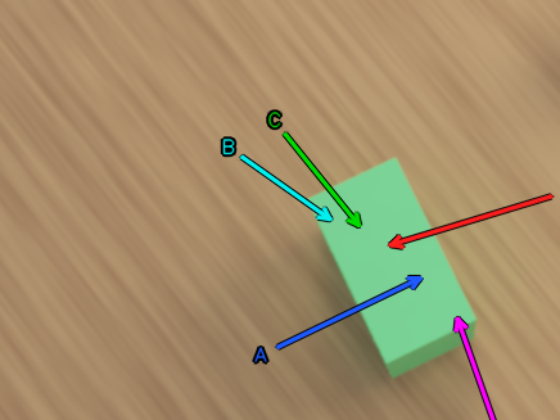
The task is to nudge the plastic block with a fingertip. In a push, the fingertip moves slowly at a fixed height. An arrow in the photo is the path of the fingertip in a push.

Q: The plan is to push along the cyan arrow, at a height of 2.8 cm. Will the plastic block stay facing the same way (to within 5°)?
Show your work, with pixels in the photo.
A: The push goes from (242, 157) to (329, 219).
In the photo, it goes mostly right.
The center of mass is at (393, 271). Projected to the push's height, it's at (392, 266).
The push's line passes through the center of mass.
Pushing right, through the center of mass, slides it with almost no turn.
Answer: Yes
